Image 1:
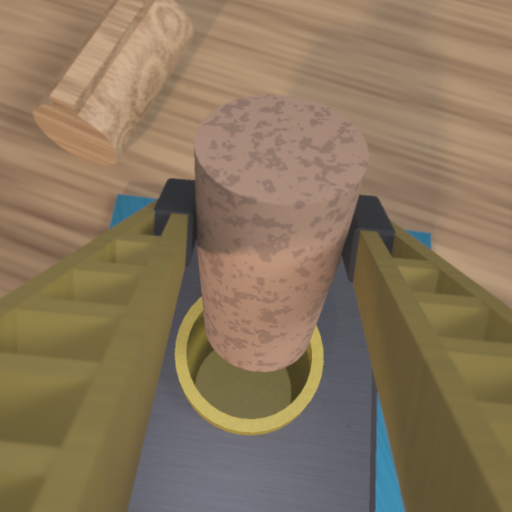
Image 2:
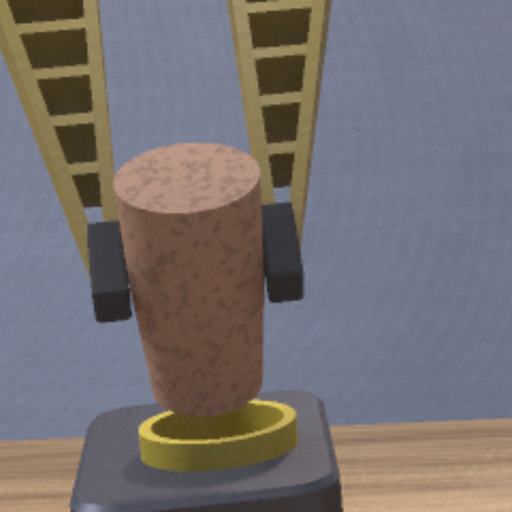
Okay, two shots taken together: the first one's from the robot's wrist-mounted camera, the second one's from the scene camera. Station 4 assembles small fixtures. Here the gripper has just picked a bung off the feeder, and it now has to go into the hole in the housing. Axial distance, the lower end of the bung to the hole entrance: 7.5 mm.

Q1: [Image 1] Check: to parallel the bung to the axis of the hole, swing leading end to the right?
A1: yes

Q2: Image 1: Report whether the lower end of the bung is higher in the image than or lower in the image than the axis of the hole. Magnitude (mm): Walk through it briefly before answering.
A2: Leading end at (258, 323), hole at (249, 351)
Gap along the axis ≈ 7.5 mm
Pushed straight in, it lands at (256, 334)
Its miss has a component of 17.6 px toward the top of the picture
Scale that way ≈ 5.56 px/mm
Offset = 17.6 / 5.56 = 3.2 mm
=> 3.2 mm higher

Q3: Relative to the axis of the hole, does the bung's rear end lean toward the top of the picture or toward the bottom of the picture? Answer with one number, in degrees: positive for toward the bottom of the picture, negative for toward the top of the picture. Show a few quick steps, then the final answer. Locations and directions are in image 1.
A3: Leading end at (258, 323)
30 mm back along its center line: (274, 198)
If it were straight, that would be at (269, 264)
The difference has a component of 70.9 px toward the top of the picture
At about 6.74 px/mm, that's 70.9 / 6.74 = 10.5 mm
Its rear end leans asin(10.5 / 30) = 20° that way, so its leading end points toward the bottom of the picture
=> -20

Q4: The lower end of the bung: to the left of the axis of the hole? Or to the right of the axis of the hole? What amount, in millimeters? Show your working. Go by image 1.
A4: Leading end at (258, 323), hole at (249, 351)
Gap along the axis ≈ 7.5 mm
Pushed straight in, it lands at (256, 334)
Its miss has a component of 7.6 px to the right
Scale that way ≈ 5.47 px/mm
Offset = 7.6 / 5.47 = 1.4 mm
=> 1.4 mm right
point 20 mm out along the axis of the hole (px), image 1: (253, 322)
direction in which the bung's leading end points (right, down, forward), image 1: [-0.04, 0.77, 0.64]
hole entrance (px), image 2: (217, 421)
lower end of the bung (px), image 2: (207, 384)
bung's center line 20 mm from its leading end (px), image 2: (197, 284)
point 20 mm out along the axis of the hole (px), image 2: (206, 307)
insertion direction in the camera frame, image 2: [0.07, 0.98, 0.17]
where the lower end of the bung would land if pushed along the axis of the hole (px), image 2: (212, 426)
